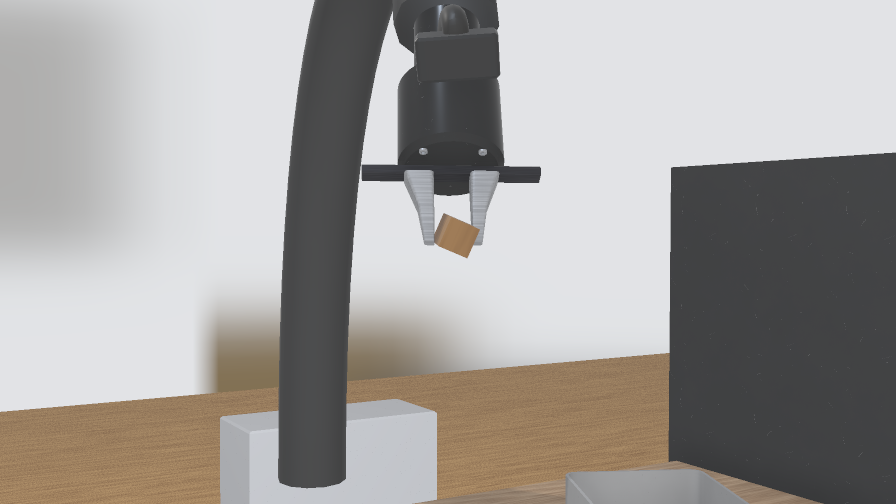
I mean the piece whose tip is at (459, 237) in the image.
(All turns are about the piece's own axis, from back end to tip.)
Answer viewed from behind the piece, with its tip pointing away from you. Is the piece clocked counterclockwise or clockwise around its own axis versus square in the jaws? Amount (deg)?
Counterclockwise, 23 degrees
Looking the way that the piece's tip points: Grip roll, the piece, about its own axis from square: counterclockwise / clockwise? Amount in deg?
Counterclockwise, 23 degrees
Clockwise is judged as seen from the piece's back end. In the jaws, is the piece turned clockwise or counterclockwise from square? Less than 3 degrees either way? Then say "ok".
Counterclockwise
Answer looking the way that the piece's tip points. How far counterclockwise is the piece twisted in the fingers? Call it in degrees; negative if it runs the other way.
23
